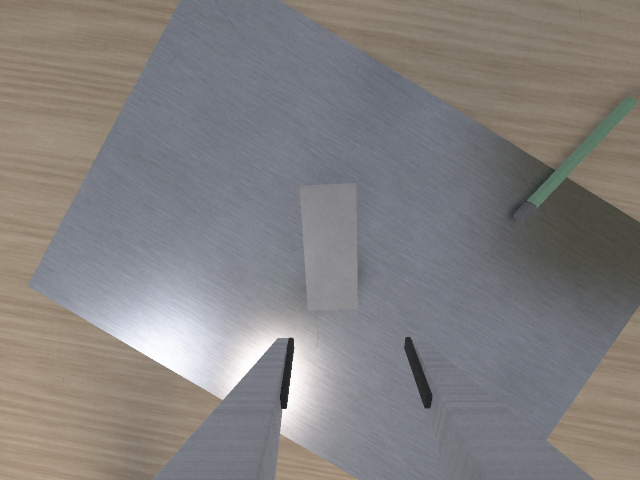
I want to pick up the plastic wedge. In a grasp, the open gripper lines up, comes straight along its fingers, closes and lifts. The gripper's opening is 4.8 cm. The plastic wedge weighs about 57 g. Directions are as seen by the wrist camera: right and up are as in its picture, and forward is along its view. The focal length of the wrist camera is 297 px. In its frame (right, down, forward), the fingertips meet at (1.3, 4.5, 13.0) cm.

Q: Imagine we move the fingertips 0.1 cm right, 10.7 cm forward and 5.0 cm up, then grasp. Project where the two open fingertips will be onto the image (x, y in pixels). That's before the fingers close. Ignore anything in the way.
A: (307, 233) and (368, 233)

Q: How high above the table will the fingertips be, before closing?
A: 0.9 cm

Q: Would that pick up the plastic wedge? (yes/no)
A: no
